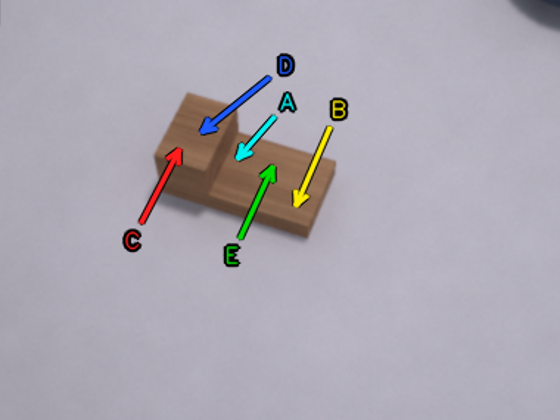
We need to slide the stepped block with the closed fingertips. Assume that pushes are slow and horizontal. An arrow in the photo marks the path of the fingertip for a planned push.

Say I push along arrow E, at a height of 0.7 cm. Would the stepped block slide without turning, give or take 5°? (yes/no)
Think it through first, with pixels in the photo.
The push goes from (240, 237) to (272, 167).
In the photo, it goes mostly up.
The center of mass is at (229, 164). Projected to the push's height, it's at (229, 170).
The push's line passes right of the center of mass.
Pushing up, right of the center of mass, turns it counterclockwise.
Answer: no
